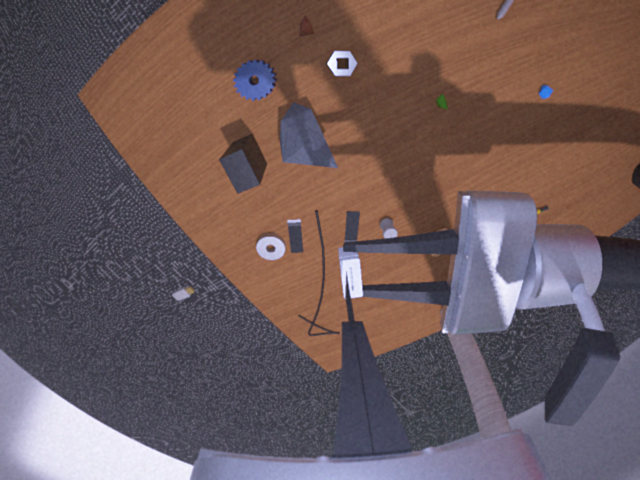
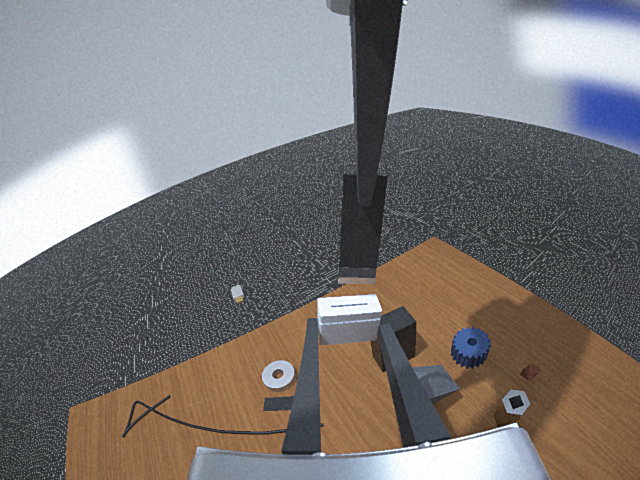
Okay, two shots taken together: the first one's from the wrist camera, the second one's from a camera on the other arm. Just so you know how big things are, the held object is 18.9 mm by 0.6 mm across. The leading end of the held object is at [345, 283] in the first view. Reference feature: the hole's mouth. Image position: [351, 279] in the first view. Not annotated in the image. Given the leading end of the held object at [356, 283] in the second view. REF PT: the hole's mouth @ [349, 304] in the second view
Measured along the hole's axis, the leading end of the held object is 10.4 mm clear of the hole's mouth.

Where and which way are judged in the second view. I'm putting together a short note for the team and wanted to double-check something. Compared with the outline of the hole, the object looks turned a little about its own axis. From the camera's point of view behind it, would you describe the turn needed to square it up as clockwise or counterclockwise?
Counterclockwise
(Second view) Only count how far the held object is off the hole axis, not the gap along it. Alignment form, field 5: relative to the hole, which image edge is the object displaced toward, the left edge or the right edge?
Right edge
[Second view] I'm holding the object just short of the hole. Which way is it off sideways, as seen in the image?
Right.
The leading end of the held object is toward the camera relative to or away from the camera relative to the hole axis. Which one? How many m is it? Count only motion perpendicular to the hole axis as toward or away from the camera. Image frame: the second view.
0.0055 m away
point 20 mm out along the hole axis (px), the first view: [354, 294]
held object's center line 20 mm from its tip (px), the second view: [359, 250]
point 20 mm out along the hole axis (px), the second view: [352, 274]
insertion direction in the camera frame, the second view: [-0.01, 0.86, 0.50]
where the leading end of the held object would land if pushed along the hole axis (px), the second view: [354, 298]
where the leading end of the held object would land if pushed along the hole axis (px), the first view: [344, 275]
